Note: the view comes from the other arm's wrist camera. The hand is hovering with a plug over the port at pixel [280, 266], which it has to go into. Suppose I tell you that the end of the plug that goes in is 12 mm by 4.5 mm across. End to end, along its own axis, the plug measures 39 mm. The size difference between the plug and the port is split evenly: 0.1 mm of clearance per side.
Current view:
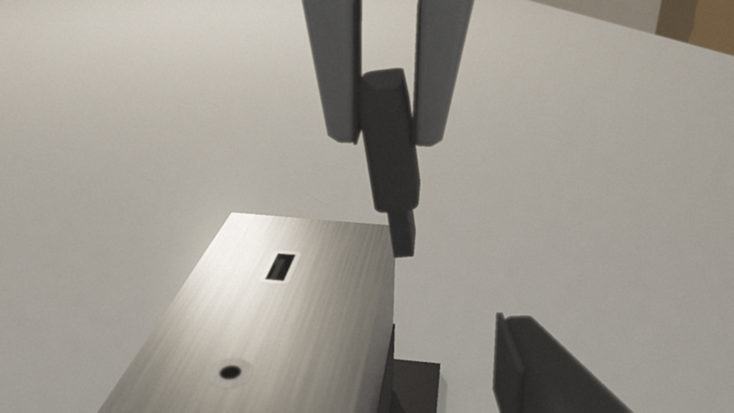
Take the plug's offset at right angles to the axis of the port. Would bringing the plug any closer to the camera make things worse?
Yes
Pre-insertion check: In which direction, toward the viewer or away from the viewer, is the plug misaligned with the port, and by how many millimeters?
Toward the viewer, 5.8 mm
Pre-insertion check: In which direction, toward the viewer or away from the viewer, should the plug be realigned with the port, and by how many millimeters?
Away from the viewer, 5.8 mm
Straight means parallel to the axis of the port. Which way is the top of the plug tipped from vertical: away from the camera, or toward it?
away
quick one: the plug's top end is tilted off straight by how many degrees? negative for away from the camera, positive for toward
-2°
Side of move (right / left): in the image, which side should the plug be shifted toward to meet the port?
Left
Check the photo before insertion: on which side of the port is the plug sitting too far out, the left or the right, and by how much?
The right, 28.9 mm
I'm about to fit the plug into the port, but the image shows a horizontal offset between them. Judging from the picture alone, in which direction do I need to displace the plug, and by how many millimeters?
Left, 28.9 mm.
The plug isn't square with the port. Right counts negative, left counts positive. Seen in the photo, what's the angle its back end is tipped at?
9°
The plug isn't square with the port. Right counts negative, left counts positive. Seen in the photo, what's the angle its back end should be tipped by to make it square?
-9°
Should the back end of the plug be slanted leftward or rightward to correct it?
It should be slanted rightward.
